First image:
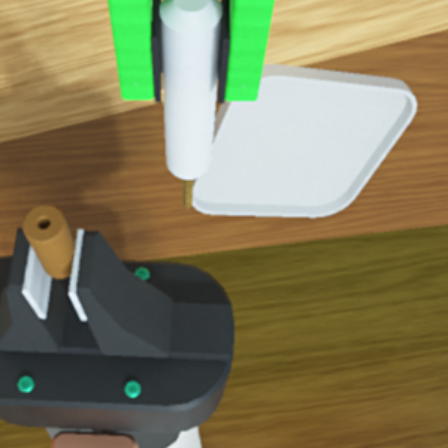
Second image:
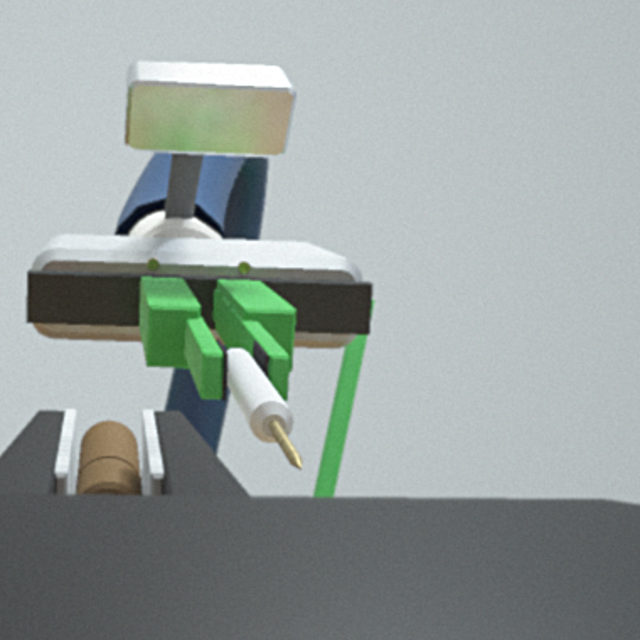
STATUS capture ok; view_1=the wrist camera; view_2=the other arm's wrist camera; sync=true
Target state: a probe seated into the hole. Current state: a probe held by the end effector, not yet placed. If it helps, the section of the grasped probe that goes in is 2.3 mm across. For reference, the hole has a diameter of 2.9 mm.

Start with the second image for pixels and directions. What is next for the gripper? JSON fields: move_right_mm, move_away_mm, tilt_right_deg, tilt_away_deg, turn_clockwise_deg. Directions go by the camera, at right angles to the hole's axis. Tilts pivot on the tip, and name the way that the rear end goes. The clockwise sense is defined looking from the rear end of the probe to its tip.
{"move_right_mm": -29.9, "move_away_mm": -14.2, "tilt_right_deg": 0, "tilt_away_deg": 0, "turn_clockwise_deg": 0}
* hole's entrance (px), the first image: [43, 222]
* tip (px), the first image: [187, 209]
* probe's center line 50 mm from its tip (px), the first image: [189, 68]
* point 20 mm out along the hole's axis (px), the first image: [24, 180]
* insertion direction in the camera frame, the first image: [-0.01, 0.43, 0.90]
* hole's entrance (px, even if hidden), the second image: [109, 447]
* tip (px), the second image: [300, 468]
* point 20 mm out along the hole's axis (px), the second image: [109, 407]
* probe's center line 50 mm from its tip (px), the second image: [245, 380]
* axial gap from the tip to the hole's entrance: 1.8 mm
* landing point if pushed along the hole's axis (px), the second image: [303, 473]
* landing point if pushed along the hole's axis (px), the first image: [187, 212]
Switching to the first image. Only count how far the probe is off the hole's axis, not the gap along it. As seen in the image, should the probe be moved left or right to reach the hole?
Left
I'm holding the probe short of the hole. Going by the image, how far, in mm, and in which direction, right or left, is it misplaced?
32.7 mm, right
